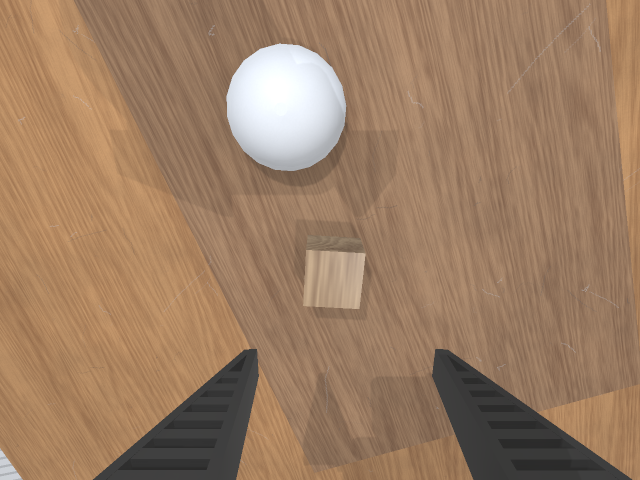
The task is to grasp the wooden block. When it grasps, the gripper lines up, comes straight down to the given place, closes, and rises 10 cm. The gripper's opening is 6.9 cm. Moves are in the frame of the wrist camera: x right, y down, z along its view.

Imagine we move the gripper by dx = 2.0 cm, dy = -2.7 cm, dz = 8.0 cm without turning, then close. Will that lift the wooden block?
No

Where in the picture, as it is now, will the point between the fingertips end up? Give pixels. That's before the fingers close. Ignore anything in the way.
[368, 273]

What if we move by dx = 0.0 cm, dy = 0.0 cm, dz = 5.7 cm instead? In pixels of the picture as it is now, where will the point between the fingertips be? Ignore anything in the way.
[338, 327]

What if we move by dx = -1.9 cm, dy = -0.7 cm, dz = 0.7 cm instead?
[297, 341]

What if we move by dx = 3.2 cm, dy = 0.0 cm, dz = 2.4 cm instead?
[412, 344]

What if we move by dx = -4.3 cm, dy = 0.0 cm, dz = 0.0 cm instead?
[236, 363]
